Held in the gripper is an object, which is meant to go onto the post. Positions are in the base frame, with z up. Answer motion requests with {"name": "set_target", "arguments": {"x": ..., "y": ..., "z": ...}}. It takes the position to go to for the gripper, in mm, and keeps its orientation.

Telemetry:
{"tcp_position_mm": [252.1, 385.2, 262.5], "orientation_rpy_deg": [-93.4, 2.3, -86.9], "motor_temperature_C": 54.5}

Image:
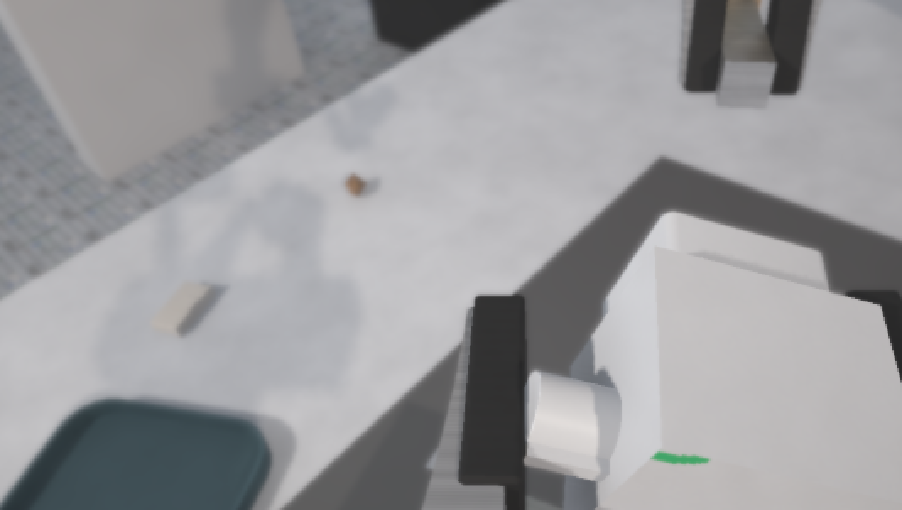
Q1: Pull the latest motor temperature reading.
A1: 54.5 C
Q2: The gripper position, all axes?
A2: [252.1, 385.2, 262.5]
